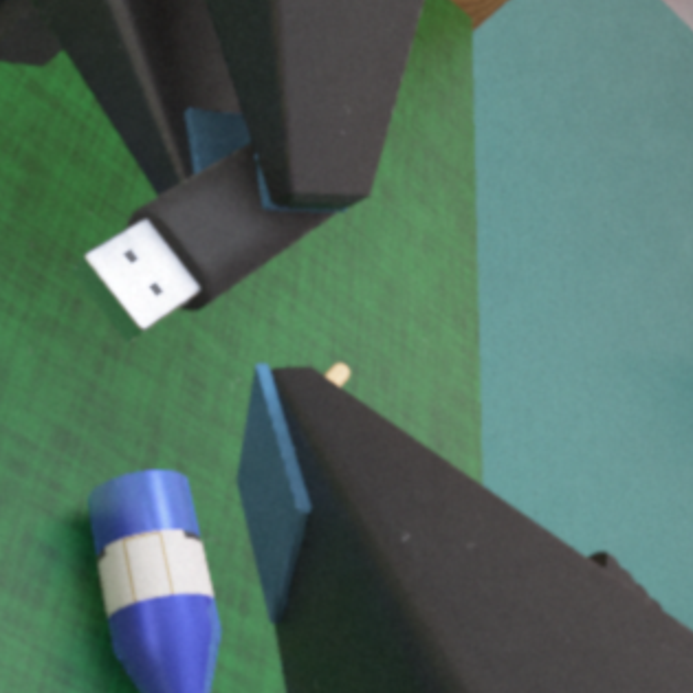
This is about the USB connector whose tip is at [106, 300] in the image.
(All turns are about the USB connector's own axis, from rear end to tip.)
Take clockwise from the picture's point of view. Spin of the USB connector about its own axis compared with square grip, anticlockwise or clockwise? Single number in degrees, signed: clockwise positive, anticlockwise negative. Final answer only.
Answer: -16
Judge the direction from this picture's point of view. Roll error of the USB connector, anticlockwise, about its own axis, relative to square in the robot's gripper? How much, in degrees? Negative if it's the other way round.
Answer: 16
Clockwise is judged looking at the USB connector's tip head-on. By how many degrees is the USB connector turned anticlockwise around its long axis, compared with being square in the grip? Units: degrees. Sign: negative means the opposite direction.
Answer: 16
